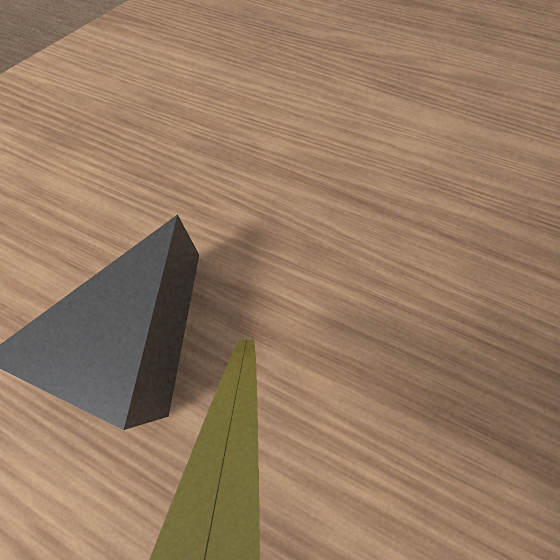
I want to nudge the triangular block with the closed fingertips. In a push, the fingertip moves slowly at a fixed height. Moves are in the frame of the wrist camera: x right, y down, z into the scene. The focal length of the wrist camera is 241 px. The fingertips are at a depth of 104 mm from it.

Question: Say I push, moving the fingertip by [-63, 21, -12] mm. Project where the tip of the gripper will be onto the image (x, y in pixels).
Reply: [77, 406]

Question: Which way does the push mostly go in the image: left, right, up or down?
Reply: left

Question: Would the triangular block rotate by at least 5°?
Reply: Yes.

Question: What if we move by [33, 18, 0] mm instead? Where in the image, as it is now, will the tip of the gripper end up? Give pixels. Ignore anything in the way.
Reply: [323, 386]

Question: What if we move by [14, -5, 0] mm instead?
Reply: [279, 333]

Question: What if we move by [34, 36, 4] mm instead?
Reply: [323, 422]

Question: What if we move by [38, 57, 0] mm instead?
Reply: [335, 476]
